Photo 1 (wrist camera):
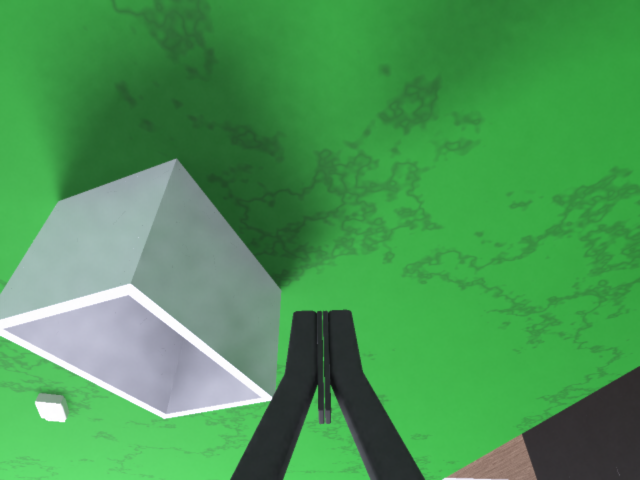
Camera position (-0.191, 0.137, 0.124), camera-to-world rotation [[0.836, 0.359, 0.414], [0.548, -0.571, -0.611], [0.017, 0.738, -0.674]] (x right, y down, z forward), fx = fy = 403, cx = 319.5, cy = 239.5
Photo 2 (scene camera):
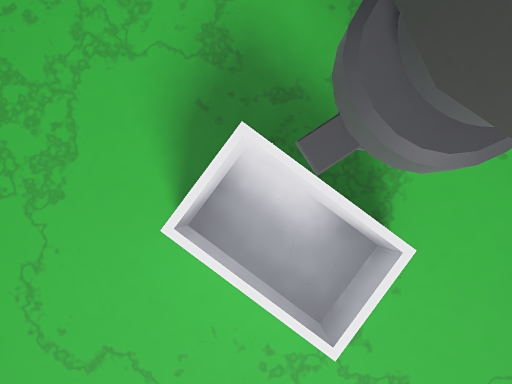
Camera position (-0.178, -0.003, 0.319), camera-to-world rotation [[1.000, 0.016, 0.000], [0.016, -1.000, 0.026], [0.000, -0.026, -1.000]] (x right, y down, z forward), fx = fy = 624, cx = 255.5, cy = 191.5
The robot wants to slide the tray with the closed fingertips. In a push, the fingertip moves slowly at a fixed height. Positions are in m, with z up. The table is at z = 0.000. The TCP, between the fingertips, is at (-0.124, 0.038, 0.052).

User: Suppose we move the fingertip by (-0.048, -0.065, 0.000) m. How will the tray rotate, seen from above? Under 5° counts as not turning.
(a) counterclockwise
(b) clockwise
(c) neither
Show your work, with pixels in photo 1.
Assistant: The push goes from (322, 319) to (127, 361).
In photo 1, it goes mostly left.
The center of mass is at (172, 294). Projected to the push's height, it's at (155, 355).
The push's line passes through the center of mass.
Pushing left, through the center of mass, slides it with almost no turn.
Answer: c

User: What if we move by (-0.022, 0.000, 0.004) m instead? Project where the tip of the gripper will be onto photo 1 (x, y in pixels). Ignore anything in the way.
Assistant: (264, 312)

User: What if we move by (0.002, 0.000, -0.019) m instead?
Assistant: (325, 276)

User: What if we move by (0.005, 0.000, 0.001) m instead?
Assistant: (335, 326)

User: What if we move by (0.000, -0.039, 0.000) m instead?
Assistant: (268, 364)

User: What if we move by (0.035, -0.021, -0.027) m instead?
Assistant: (359, 309)

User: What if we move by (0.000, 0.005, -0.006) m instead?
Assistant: (330, 297)

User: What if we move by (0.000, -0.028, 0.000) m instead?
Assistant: (282, 352)

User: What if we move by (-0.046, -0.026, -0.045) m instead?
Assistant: (190, 220)
